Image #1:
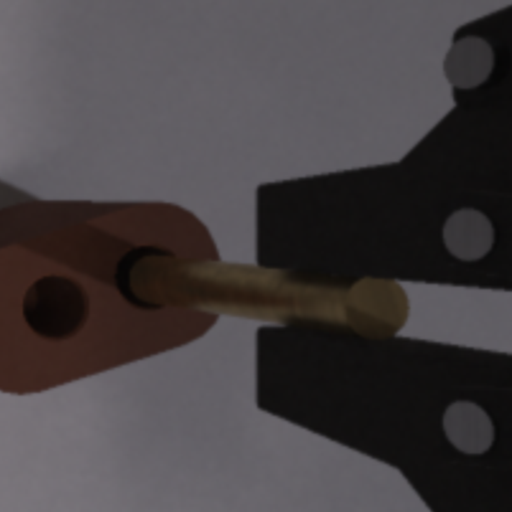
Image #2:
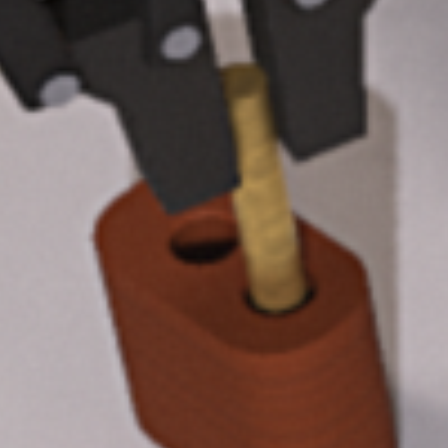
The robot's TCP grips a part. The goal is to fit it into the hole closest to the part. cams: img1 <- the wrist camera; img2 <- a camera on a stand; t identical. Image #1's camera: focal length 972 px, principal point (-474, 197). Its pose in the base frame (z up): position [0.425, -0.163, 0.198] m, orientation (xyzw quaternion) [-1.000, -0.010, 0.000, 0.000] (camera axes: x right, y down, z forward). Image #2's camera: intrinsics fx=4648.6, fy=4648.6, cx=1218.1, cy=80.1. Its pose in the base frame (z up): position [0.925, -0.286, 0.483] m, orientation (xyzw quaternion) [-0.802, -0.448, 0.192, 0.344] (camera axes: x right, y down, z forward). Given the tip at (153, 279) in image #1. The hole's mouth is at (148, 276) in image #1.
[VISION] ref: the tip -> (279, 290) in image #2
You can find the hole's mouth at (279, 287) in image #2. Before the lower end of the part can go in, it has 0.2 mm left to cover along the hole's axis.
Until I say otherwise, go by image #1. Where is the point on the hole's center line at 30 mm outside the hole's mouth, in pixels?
(319, 298)
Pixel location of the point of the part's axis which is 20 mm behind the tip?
(258, 292)
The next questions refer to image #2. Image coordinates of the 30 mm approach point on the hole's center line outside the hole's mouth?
(245, 117)
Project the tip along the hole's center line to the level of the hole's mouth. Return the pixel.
(279, 291)
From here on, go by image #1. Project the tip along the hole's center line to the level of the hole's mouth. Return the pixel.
(152, 279)
